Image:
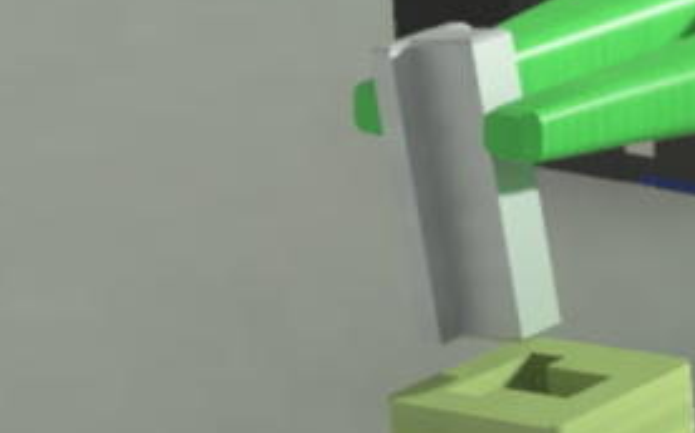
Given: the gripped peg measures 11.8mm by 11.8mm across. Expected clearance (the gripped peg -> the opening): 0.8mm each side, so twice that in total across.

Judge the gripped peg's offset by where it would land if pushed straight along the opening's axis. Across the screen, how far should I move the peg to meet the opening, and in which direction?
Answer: 3 mm to the right
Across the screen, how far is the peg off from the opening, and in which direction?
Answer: 3 mm to the left
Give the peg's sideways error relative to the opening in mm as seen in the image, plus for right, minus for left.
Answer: -3 mm
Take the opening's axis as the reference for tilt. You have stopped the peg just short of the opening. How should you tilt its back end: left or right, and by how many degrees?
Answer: Right, 4°
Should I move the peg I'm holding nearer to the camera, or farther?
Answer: I should move it nearer.
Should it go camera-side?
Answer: Yes.
